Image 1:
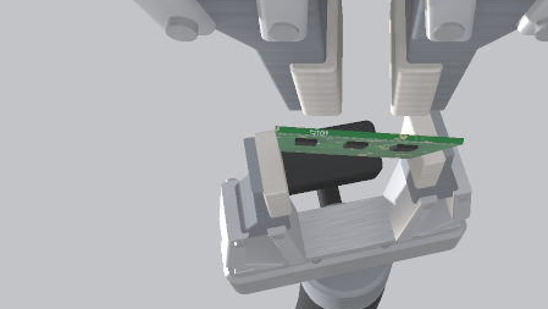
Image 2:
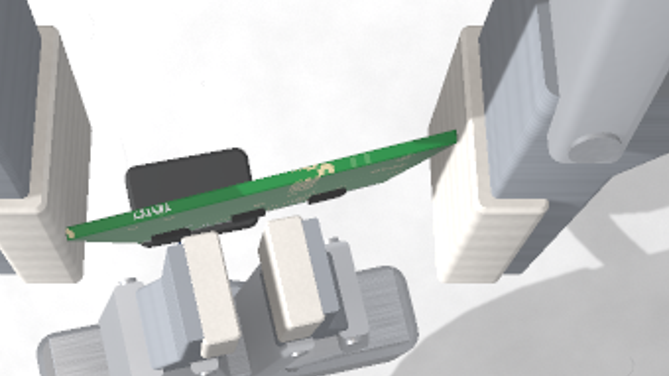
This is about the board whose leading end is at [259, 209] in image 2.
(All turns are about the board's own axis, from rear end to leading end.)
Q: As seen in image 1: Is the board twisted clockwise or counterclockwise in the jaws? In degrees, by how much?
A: Clockwise, 14 deg
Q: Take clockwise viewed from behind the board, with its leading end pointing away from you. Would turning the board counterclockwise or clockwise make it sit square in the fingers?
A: Clockwise
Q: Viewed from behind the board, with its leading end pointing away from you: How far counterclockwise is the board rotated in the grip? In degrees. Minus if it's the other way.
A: 14
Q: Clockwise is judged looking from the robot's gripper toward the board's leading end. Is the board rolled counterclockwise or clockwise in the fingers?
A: Counterclockwise
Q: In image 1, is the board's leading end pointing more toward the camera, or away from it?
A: Toward
